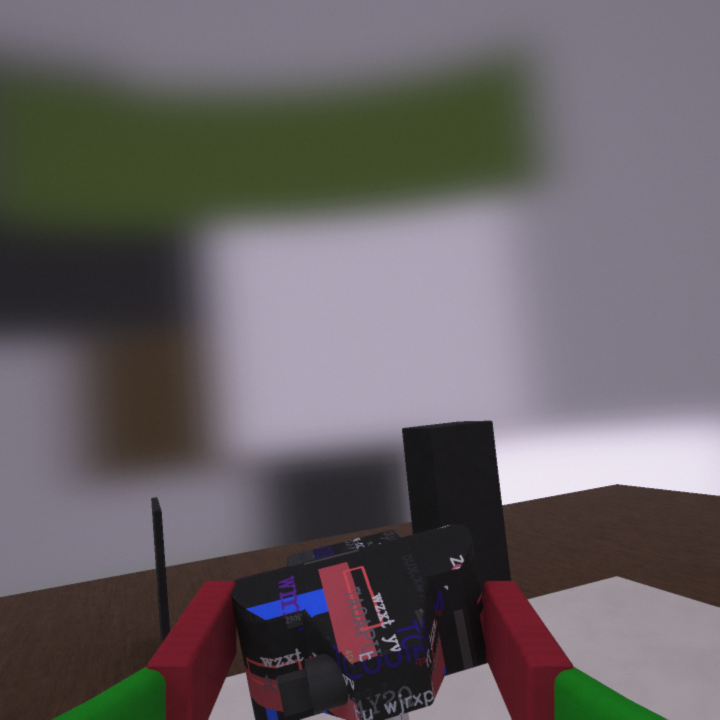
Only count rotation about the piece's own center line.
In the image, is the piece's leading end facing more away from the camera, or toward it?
away
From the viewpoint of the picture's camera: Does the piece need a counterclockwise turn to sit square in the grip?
no
